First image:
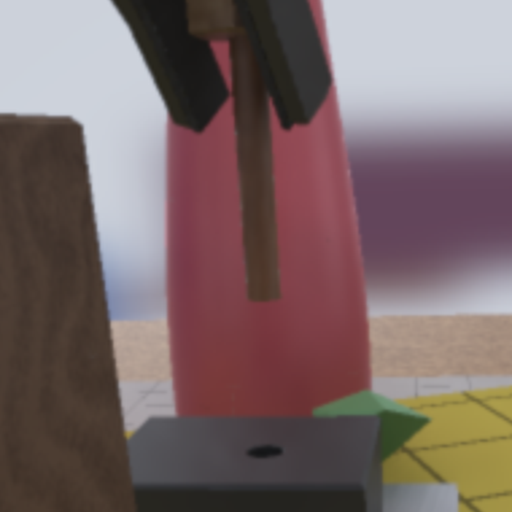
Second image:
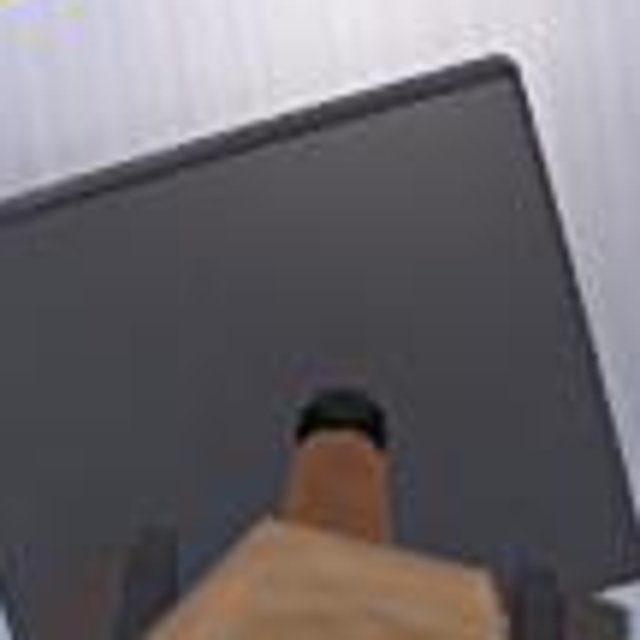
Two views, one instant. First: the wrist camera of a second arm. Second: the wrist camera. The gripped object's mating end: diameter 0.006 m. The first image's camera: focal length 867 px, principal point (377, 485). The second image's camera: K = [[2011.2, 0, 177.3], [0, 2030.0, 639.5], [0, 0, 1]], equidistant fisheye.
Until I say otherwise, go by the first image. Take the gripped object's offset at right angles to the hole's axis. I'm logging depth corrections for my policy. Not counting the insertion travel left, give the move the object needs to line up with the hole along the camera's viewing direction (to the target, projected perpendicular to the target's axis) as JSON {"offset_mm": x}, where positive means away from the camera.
{"offset_mm": -3.2}
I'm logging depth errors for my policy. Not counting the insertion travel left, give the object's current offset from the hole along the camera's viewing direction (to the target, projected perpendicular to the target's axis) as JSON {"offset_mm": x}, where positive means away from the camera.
{"offset_mm": 3.2}
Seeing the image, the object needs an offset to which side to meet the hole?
The left
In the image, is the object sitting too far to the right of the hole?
Yes
